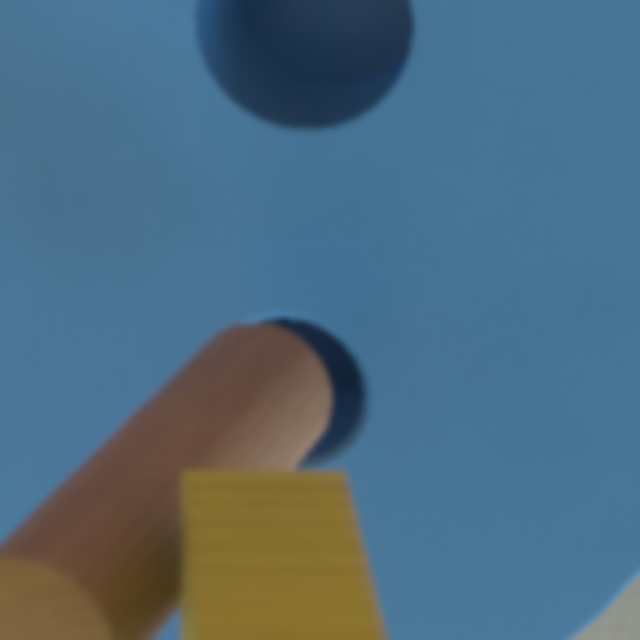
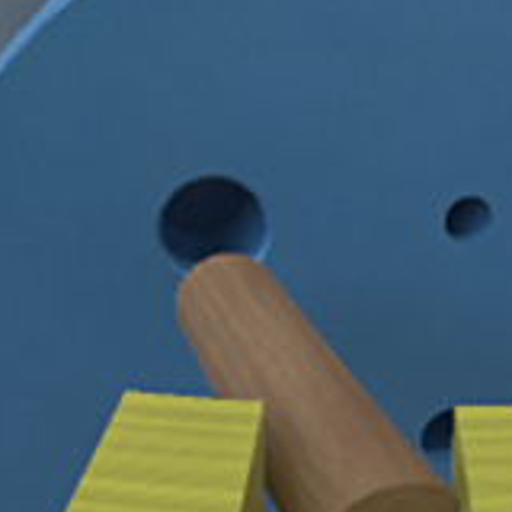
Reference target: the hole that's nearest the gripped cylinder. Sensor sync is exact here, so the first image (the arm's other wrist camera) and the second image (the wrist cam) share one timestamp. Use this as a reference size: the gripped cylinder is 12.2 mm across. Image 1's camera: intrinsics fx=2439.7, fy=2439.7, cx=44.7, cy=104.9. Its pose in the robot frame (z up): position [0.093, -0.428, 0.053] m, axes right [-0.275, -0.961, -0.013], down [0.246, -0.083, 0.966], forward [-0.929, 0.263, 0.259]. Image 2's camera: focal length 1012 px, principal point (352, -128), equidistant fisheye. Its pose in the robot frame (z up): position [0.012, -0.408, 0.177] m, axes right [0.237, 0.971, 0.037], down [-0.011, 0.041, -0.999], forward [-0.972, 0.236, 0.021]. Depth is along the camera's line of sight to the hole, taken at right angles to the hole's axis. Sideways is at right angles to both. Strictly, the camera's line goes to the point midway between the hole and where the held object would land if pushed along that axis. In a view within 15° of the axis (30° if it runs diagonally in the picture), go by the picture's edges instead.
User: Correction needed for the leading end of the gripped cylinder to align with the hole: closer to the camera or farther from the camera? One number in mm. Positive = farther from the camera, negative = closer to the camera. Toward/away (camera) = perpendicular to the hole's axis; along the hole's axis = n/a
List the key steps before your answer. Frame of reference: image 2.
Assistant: Image 2: tip at (227, 302), hole at (214, 230)
Image 1: tip at (261, 391), hole at (287, 391)
Let g be the gap along the axis, d the offset away from image 2's camera, and s the offset to the right in image 2
s ≈ -1.2 mm
In image 2 it looks 8.5 mm out along the axis: 0.35 g + 0.94 d + 0.01 s = 8.5
In image 1 it looks 1.0 mm out along the axis: 0.4 g - 0.71 d + 0.59 s = 1.0
Solving: g = 12.2 mm, d = 4.5 mm
So: -4.5

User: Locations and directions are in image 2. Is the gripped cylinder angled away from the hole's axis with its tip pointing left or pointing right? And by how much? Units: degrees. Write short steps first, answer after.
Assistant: Tip at (227, 302)
30 mm back along its center line: (308, 427)
If it were straight, that would be at (269, 430)
The difference has a component of 38.1 px right
At about 11.22 px/mm, that's 38.1 / 11.22 = 3.4 mm
Its rear end leans asin(3.4 / 30) = 7° that way, so its tip points left
So: left, 7°

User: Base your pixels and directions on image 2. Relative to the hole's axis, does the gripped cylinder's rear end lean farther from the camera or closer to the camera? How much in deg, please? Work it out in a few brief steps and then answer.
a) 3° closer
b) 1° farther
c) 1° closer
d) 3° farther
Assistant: If it were straight, the gripped cylinder would be seen about 24° from end-on
It's seen about 27° from end-on
Its rear end leans 27 - 24 = 3° farther from the camera, so its tip points closer to the camera
So: d

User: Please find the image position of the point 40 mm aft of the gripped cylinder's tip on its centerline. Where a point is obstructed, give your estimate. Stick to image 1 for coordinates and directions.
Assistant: (83, 585)

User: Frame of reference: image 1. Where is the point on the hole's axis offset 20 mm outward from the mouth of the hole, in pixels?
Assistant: (243, 478)

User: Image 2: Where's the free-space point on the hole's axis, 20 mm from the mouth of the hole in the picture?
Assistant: (234, 290)

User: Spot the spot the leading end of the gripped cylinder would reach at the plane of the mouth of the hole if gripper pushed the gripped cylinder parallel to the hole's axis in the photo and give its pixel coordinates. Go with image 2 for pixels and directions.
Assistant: (215, 264)

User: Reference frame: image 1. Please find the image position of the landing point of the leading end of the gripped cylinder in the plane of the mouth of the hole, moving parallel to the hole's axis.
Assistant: (287, 341)
